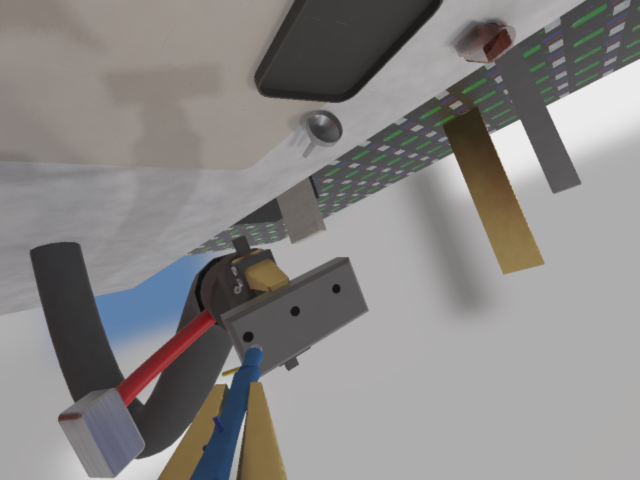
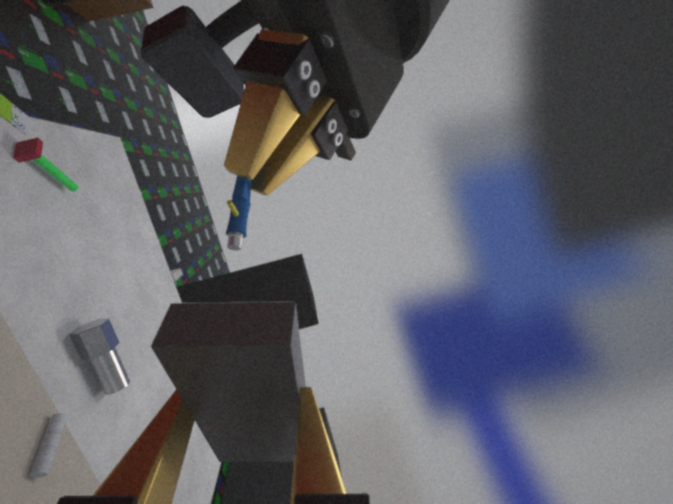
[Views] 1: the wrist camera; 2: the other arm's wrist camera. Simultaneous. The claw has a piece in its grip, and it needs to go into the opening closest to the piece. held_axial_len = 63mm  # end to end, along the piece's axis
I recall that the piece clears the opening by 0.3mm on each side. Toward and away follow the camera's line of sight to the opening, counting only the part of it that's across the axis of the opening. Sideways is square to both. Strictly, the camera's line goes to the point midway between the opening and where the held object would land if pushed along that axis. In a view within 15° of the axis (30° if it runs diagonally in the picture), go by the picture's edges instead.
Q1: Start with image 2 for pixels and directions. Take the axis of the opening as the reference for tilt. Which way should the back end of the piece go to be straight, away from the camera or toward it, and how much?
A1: Away from the camera, 27 degrees.

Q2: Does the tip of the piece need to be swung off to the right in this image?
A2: No.

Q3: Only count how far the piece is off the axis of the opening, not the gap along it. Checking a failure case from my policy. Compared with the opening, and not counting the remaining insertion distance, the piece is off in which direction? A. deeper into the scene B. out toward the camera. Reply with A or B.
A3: B

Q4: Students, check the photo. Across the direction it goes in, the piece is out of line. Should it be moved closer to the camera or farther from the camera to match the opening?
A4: Farther

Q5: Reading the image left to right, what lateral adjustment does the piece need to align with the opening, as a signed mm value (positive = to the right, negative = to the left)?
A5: +3 mm
